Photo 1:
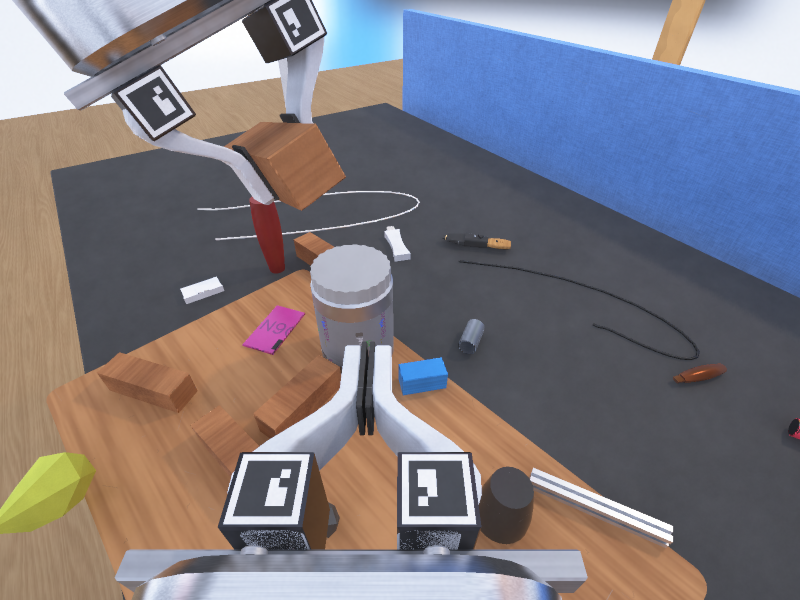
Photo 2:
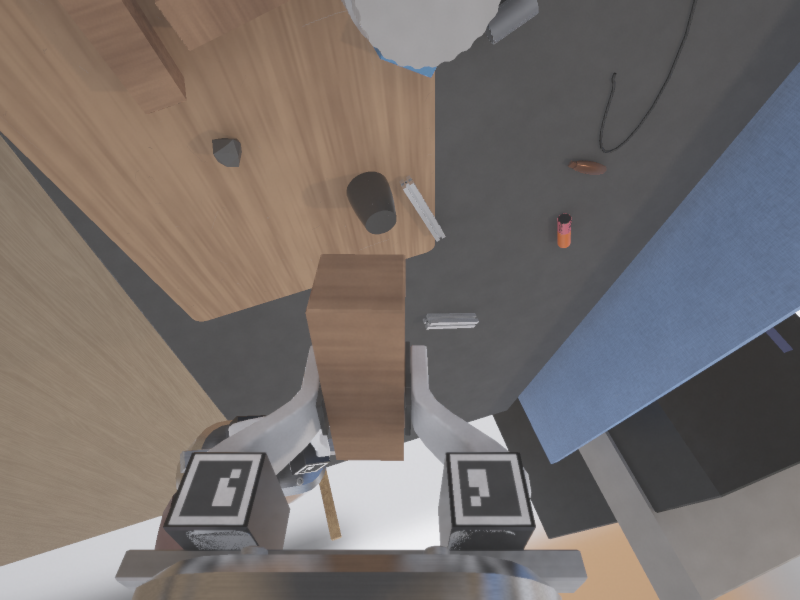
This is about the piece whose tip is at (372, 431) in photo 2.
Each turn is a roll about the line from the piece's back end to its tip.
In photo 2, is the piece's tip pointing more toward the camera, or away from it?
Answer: away
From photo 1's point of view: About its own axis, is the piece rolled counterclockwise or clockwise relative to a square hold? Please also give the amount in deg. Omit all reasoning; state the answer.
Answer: 1° counterclockwise
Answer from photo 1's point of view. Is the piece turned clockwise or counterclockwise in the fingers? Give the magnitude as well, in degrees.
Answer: 1° counterclockwise
